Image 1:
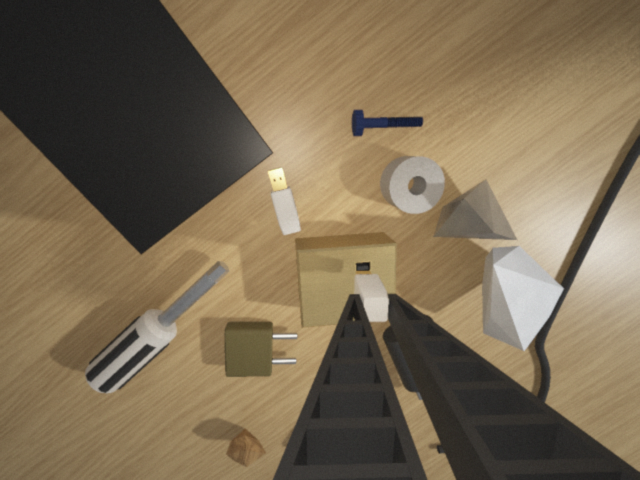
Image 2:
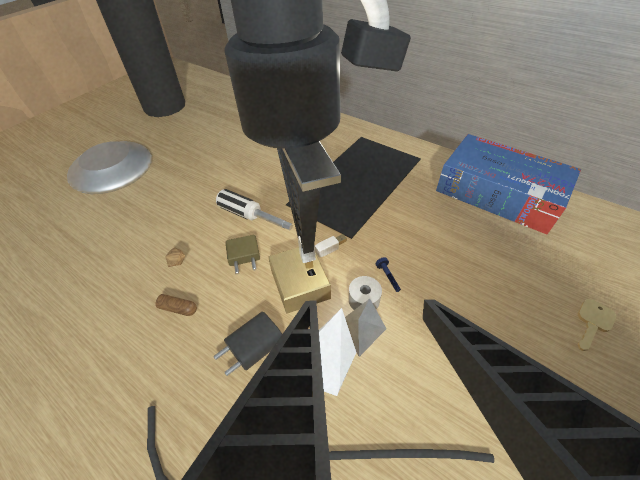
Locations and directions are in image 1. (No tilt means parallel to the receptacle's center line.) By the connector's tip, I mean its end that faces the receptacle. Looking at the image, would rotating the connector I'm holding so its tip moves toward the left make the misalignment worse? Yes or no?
No

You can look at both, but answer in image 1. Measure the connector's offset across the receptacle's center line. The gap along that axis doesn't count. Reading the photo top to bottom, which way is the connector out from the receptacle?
Toward the bottom

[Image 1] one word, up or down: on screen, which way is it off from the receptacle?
down

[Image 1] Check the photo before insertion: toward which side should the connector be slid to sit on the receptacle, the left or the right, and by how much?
The right, 2.4 mm
